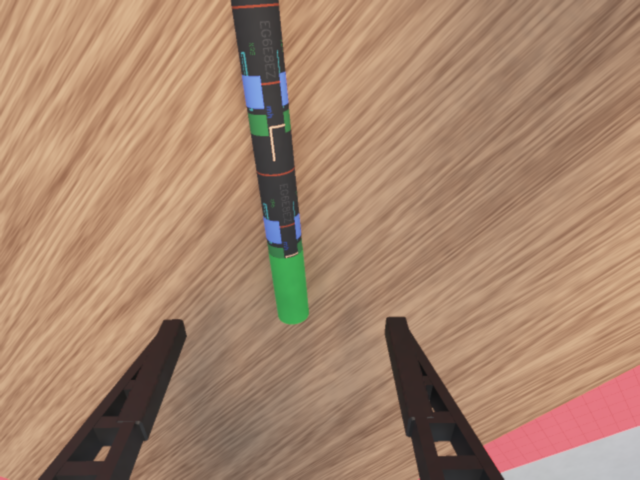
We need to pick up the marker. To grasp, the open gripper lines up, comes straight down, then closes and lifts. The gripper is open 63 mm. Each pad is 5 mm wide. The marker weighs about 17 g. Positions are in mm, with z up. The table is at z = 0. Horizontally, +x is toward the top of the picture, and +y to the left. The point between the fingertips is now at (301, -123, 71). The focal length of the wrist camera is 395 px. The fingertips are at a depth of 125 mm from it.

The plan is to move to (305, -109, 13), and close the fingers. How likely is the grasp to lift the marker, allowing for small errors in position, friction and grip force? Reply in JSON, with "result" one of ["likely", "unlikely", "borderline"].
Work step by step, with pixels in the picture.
Open fingertips: (188, 228) and (333, 226)
Their height above the table: 13 mm
Way in: clear.
The fingers overlap it by 3 mm from their tips.
They meet a corner or a slope.
That's too steep for friction to hold.
Answer: {"result": "unlikely"}

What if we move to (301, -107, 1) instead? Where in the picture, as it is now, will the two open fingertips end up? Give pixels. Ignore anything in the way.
(193, 221) and (328, 219)

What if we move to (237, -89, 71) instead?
(128, 447) and (286, 444)

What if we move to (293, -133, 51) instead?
(233, 304) and (403, 302)

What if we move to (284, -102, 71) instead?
(133, 366) and (319, 364)
